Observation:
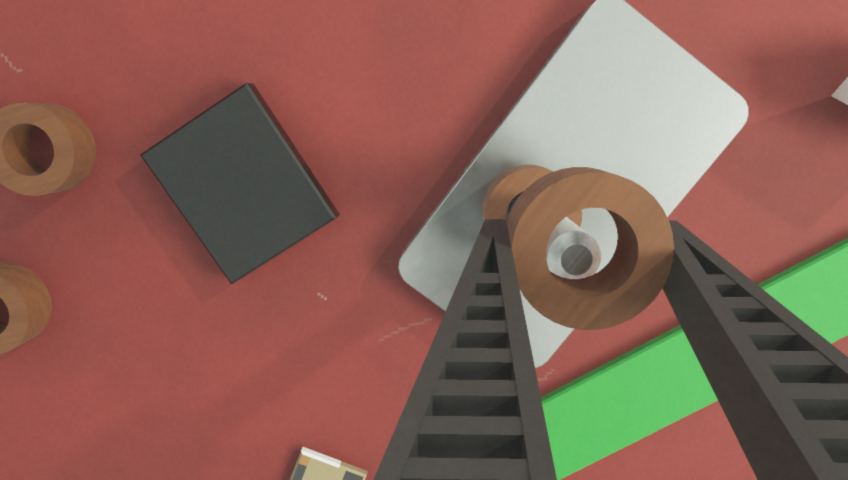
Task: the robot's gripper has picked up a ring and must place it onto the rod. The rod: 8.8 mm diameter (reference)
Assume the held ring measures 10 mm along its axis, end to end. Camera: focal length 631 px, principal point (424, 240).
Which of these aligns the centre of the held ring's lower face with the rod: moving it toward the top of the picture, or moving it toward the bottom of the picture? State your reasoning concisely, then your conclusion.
Leading end at (576, 239), rod at (576, 260)
Gap along the axis ≈ 2.3 mm
Pushed straight on, it lands at (572, 236)
Its miss has a component of 23.7 px toward the top of the picture
Scale that way ≈ 6.17 px/mm
Offset = 23.7 / 6.17 = 3.8 mm
Answer: Down
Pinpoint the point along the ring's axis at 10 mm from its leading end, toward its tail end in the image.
(591, 252)
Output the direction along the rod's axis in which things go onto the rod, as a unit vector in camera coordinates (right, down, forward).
[0.02, -0.19, 0.98]
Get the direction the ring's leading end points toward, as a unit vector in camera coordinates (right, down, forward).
[0.02, -0.19, 0.98]
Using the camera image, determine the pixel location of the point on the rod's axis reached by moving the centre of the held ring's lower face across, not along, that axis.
(580, 263)
